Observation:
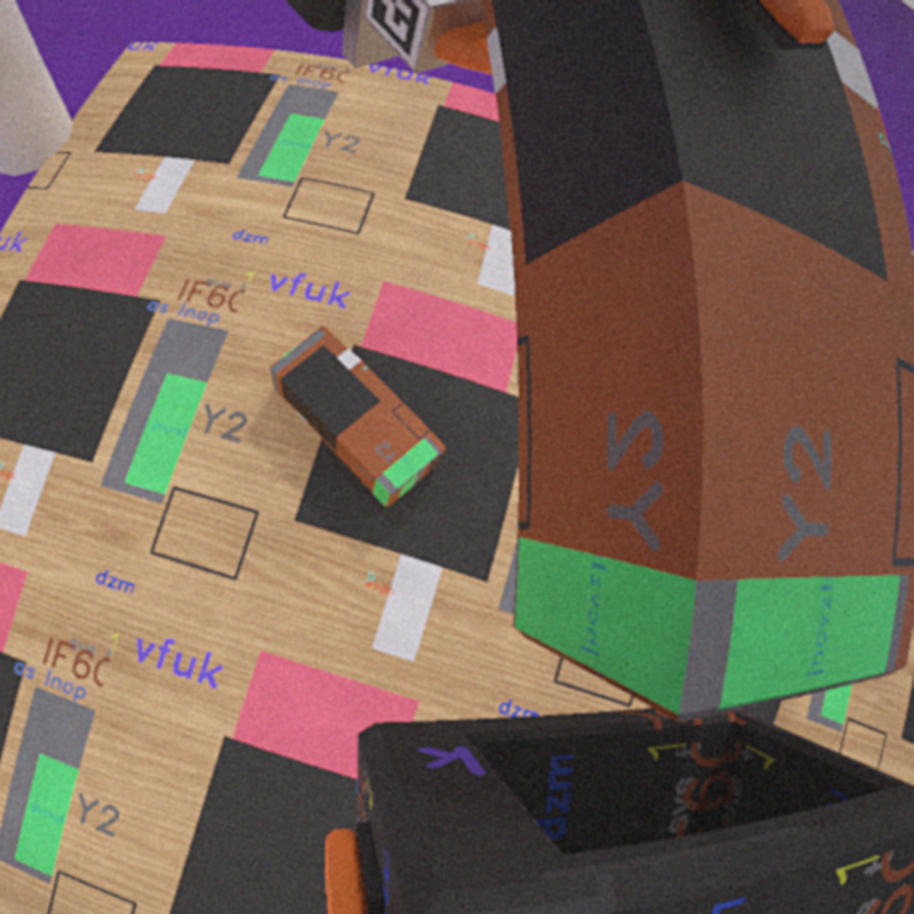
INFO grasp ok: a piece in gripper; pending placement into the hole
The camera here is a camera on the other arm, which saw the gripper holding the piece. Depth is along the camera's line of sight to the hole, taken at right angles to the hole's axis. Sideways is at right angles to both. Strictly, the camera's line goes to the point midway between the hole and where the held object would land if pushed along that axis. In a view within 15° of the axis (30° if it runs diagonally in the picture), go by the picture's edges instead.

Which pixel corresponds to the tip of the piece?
(719, 657)

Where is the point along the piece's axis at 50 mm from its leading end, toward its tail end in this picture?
(717, 197)

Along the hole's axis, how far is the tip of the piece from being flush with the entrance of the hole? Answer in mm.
12.5 mm

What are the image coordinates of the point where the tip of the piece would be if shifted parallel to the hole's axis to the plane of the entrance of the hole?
(706, 768)

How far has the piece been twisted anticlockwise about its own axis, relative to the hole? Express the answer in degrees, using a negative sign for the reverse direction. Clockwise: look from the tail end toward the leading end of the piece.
9

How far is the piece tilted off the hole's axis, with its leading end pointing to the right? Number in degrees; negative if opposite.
-4

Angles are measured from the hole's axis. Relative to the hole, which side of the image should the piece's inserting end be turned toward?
Right

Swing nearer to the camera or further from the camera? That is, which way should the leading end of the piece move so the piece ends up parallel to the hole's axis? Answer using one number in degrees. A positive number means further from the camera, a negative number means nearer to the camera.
-5

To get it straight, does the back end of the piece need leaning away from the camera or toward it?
Away from the camera

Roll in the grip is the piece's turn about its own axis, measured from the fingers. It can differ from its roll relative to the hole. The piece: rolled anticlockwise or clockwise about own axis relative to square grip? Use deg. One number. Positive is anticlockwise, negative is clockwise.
9
